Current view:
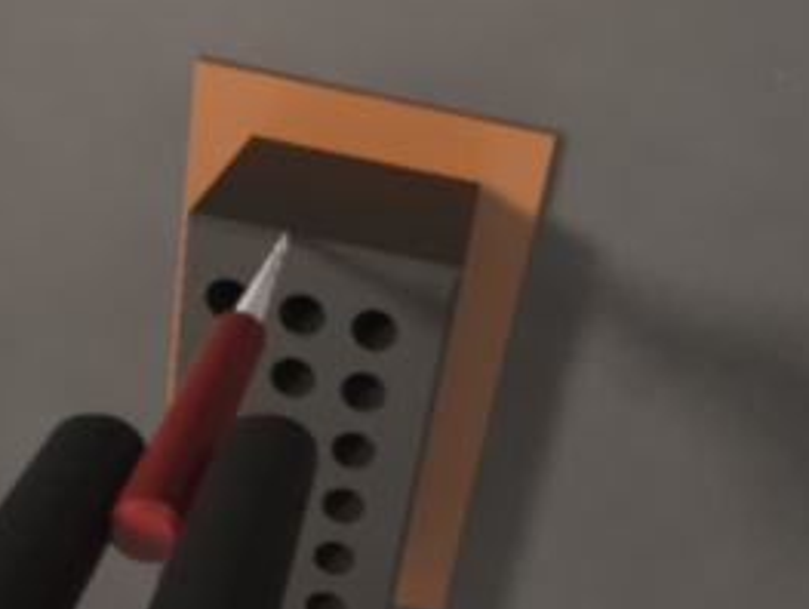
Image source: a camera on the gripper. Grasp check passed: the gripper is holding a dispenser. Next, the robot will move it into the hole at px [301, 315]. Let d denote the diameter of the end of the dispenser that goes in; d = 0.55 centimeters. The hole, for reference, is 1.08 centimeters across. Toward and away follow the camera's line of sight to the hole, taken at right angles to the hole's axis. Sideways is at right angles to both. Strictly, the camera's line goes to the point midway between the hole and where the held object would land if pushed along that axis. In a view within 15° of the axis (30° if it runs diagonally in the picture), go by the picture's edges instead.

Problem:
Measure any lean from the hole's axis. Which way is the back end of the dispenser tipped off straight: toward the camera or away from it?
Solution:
The back end is tipped toward the camera.
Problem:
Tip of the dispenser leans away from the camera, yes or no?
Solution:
Yes
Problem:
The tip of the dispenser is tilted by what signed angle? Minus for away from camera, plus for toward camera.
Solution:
-5°
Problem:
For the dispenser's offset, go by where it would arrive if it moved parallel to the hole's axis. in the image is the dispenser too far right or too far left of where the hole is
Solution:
too far left
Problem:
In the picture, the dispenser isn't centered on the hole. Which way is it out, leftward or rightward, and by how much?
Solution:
Leftward, 10.7 mm
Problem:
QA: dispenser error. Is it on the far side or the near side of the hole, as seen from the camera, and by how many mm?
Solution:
Near side, 16.0 mm
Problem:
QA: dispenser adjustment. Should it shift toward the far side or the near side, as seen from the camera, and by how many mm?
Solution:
Far side, 16.0 mm
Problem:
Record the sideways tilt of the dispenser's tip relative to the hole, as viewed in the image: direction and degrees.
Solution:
Left, 2°
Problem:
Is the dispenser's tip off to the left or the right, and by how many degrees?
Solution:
The left, 2°
